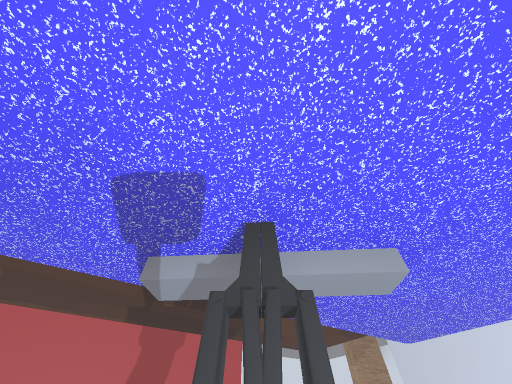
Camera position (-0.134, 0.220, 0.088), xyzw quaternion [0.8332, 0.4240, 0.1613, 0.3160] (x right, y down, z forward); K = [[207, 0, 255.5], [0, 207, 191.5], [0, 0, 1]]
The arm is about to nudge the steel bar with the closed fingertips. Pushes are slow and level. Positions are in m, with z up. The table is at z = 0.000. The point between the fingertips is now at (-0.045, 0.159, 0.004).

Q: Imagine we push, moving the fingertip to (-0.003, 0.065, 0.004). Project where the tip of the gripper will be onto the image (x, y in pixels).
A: (204, 290)

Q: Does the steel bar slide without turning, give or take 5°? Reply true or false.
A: false

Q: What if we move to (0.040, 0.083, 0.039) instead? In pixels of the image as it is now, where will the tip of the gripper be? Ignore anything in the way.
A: (246, 341)

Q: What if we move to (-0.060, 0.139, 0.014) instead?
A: (219, 242)
